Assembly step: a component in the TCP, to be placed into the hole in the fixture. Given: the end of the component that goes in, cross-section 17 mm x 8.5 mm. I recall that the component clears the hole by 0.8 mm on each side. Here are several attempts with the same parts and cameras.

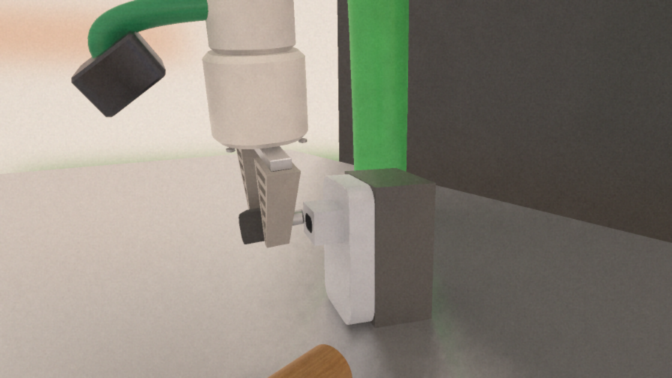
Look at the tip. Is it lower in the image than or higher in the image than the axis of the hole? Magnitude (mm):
Higher, 4.5 mm

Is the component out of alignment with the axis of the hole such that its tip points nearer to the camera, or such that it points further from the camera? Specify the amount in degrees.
Nearer, 15.3°

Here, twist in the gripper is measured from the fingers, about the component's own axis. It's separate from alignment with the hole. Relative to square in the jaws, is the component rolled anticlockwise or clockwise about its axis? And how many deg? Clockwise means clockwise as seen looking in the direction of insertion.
Anticlockwise, 22.6°

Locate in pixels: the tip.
(303, 216)

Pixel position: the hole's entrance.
(308, 222)

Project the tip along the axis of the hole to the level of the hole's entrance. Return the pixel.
(308, 215)

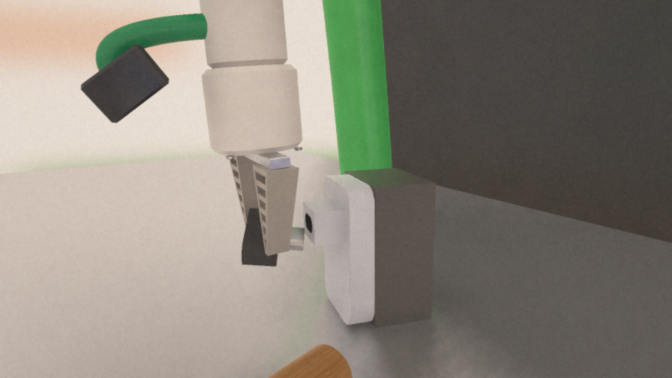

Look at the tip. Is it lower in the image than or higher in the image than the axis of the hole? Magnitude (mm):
Lower, 9.9 mm

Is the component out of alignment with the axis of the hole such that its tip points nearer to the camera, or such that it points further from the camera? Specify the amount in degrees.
Nearer, 11.6°

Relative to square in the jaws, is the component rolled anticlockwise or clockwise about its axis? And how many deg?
Clockwise, 30.3°

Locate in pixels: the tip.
(303, 239)

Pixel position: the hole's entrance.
(308, 222)

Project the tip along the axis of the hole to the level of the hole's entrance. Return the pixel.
(309, 238)

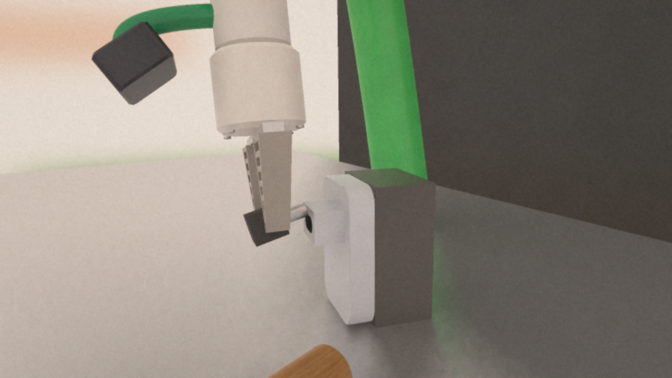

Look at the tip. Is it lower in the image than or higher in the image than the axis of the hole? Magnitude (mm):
Higher, 8.8 mm

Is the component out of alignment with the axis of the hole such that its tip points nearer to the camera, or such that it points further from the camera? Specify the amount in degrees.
Nearer, 3.3°

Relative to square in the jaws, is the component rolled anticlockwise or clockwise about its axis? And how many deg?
Anticlockwise, 0.2°

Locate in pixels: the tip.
(304, 209)

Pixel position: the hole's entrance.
(308, 222)

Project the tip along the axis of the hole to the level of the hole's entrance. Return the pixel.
(308, 209)

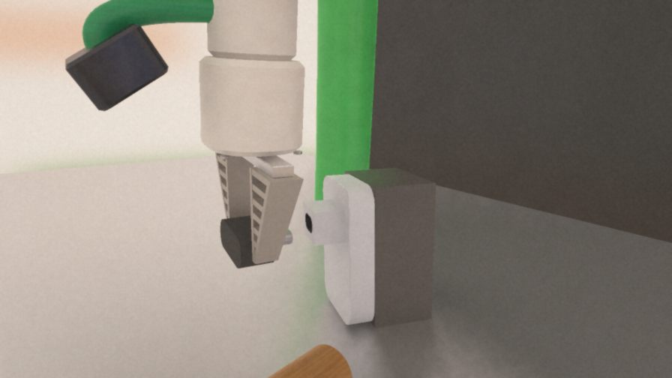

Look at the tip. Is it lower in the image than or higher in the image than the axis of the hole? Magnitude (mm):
Lower, 5.7 mm

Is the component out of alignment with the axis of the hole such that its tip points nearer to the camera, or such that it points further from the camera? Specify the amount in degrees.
Further, 12.2°

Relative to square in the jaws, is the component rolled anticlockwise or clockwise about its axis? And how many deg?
Clockwise, 2.6°

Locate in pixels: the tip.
(287, 234)

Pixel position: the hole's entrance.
(308, 222)

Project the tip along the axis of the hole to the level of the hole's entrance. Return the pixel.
(310, 231)

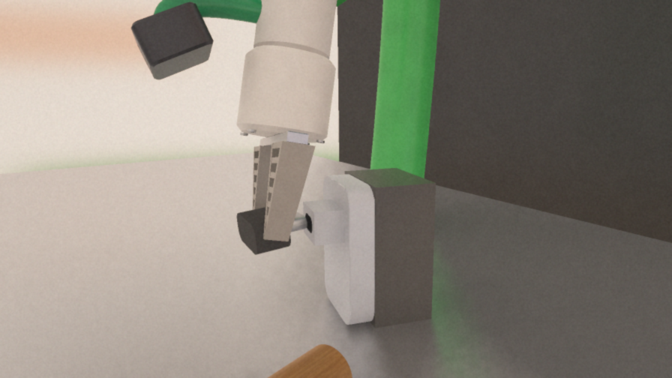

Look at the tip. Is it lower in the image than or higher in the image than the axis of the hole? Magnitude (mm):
Higher, 2.1 mm

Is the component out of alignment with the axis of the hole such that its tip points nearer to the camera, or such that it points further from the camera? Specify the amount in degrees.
Further, 7.9°

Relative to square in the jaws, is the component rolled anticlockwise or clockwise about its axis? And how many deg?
Clockwise, 9.2°

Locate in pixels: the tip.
(302, 220)

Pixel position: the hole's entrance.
(308, 222)

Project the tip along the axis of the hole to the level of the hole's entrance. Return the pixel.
(308, 219)

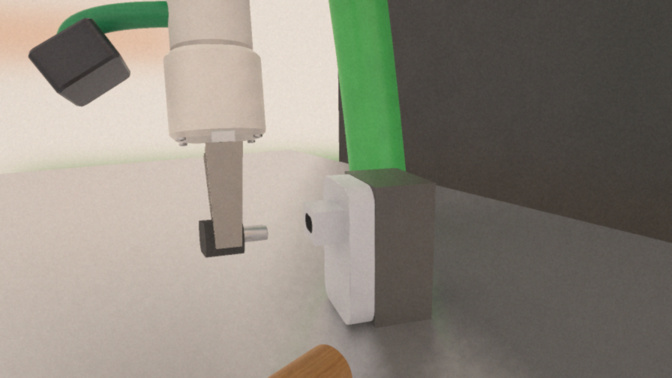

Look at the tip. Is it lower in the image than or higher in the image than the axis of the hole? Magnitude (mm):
Lower, 3.0 mm

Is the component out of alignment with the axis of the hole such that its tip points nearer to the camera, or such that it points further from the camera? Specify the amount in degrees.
Further, 4.8°

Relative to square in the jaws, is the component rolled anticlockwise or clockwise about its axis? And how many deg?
0.0°

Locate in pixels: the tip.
(265, 232)

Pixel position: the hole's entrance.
(308, 222)

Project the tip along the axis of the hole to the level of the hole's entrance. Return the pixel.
(312, 227)

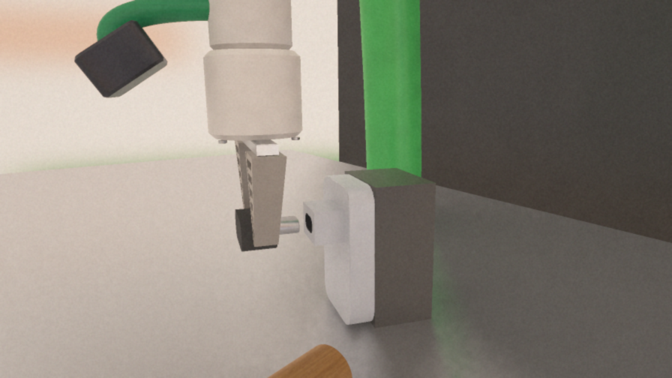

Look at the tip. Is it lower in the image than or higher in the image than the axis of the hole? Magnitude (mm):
0.0 mm

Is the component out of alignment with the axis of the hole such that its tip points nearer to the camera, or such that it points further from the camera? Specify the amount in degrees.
0.0°

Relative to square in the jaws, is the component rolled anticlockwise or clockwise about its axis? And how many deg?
0.0°

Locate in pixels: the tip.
(296, 224)

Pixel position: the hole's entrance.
(308, 222)

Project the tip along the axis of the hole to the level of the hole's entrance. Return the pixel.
(308, 222)

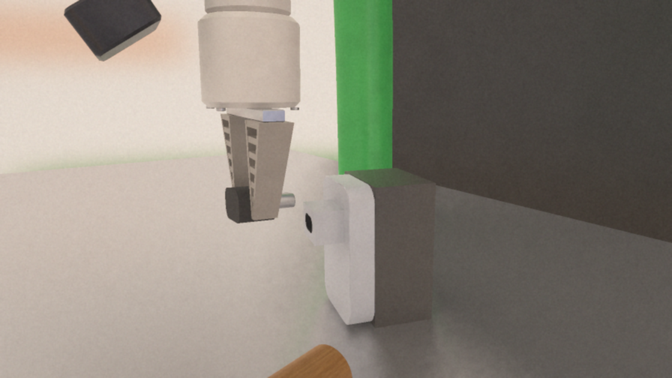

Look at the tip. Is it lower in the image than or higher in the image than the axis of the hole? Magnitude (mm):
Higher, 15.4 mm

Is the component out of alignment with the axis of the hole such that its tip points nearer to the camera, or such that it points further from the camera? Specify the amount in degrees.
Further, 7.1°

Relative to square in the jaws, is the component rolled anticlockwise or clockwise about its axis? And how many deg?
Anticlockwise, 7.6°

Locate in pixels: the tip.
(291, 199)

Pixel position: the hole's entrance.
(308, 222)

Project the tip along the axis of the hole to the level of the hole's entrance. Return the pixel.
(309, 198)
